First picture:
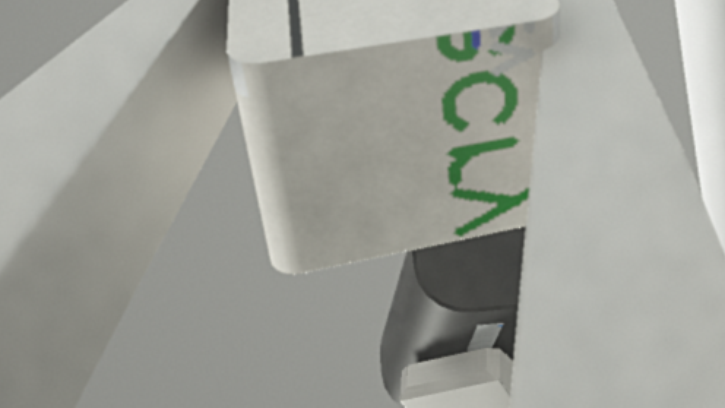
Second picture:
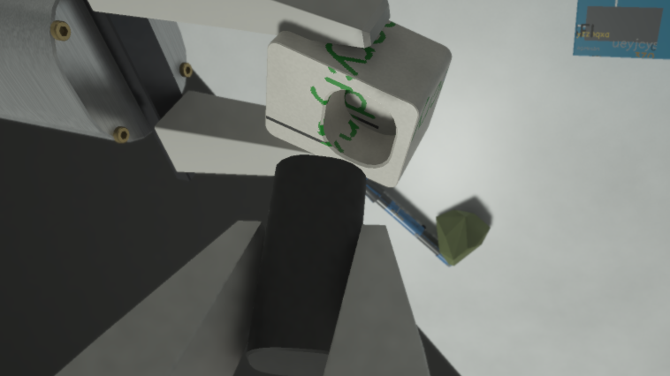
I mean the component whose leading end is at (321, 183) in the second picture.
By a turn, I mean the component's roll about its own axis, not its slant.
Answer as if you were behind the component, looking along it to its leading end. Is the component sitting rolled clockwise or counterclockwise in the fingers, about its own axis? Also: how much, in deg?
clockwise, 10°
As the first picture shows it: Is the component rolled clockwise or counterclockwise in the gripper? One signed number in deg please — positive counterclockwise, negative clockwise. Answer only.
+10
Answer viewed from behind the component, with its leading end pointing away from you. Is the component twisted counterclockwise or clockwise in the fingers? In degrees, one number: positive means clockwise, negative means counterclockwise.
+10
